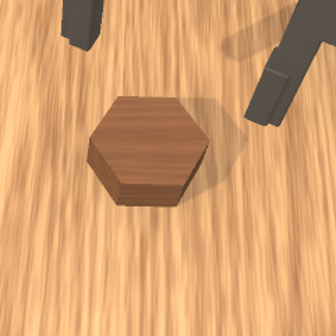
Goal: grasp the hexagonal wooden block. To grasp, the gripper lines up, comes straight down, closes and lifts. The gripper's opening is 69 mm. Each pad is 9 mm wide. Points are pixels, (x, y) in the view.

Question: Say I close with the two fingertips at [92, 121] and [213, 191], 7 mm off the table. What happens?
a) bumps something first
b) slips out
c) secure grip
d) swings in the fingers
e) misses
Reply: c
